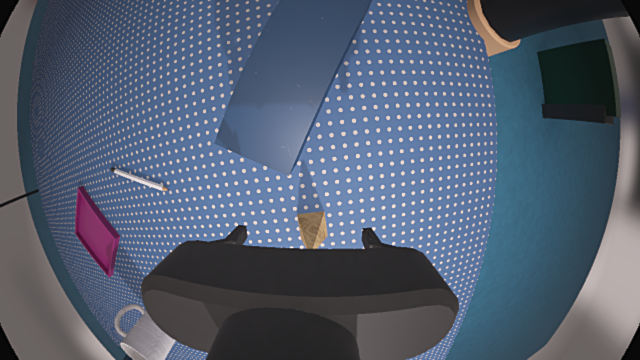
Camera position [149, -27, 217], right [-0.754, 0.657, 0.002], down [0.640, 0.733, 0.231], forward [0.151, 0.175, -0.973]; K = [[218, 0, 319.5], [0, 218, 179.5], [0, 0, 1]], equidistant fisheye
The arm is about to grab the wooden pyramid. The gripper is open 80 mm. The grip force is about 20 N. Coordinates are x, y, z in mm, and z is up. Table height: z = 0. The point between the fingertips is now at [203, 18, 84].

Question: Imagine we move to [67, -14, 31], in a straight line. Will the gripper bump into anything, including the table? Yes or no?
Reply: Yes

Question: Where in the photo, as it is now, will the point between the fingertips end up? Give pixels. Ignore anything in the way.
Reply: [399, 82]

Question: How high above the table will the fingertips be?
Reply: 31 mm
